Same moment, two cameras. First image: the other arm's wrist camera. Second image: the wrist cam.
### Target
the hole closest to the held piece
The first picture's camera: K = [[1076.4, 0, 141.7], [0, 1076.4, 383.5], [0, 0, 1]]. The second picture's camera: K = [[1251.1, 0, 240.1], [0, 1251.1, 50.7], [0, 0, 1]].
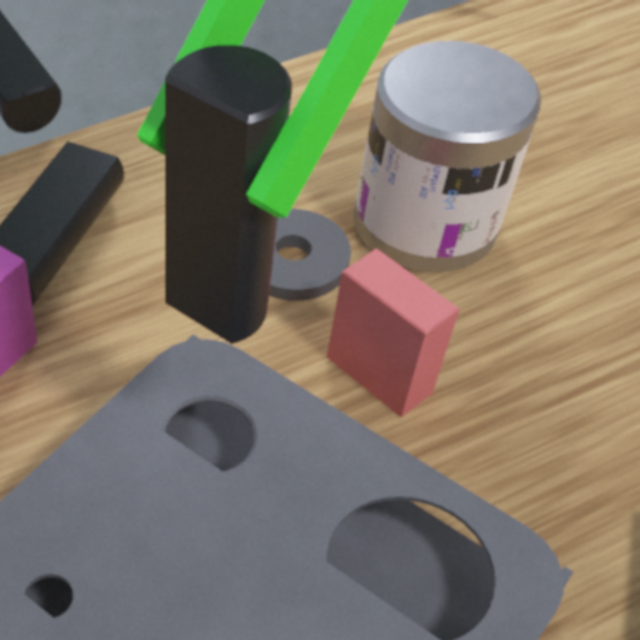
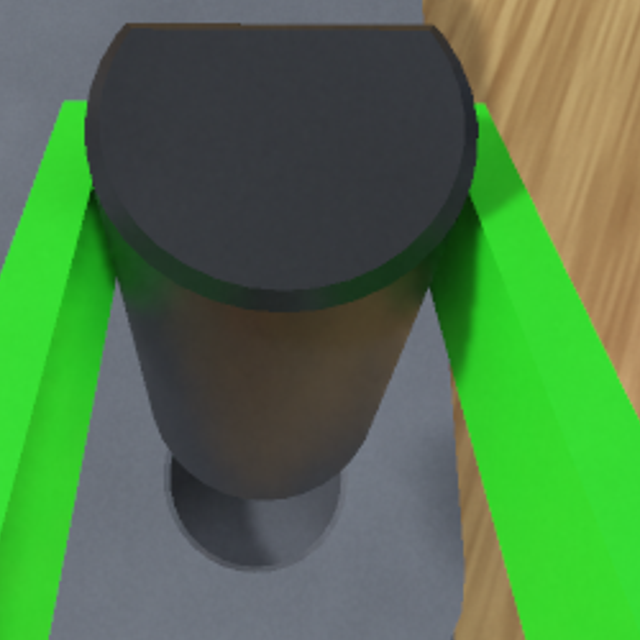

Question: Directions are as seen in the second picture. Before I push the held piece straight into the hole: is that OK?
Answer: Yes. It's lined up and straight, so guide it straight in.
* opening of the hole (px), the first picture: [209, 433]
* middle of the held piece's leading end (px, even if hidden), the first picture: [215, 309]
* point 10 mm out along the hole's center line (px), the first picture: [210, 414]
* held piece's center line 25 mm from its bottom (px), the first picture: [219, 241]
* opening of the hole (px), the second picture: [255, 473]
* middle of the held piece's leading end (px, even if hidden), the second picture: [263, 382]
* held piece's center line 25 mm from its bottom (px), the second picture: [267, 321]
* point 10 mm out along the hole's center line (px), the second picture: [256, 461]
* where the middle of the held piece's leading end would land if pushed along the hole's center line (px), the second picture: [256, 473]
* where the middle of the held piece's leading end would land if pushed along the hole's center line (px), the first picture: [209, 433]
